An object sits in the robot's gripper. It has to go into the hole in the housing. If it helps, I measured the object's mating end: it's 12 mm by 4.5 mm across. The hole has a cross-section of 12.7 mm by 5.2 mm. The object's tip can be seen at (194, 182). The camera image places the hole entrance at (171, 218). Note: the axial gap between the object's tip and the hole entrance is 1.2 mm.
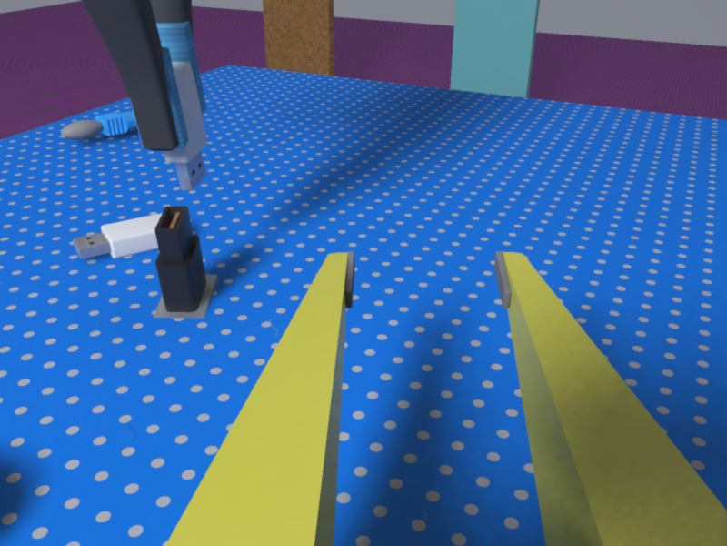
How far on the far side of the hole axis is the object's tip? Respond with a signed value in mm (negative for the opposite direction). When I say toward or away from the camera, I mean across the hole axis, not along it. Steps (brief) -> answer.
Leading end at (194, 182), hole at (171, 218)
Gap along the axis ≈ 1.2 mm
Pushed straight in, it lands at (194, 185)
Its miss has a component of 28.8 px farther from the camera
Scale that way ≈ 1.42 px/mm
Offset = 28.8 / 1.42 = 20.3 mm
So: 20.3
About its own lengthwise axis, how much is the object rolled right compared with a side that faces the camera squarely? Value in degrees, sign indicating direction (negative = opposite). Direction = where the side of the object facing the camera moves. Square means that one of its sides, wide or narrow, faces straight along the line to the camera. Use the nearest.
-31
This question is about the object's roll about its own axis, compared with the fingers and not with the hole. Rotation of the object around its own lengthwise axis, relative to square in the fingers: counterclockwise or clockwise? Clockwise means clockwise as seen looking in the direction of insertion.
Clockwise
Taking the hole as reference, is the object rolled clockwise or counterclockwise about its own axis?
Clockwise
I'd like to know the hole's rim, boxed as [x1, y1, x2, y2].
[159, 208, 183, 228]
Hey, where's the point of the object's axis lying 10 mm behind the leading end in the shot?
(188, 157)
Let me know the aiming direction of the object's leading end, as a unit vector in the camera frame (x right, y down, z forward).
[0.06, 0.81, 0.58]
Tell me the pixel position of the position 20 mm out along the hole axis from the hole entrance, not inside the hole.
(161, 164)
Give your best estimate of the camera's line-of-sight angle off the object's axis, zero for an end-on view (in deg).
64 degrees
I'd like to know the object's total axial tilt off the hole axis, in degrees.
4 degrees
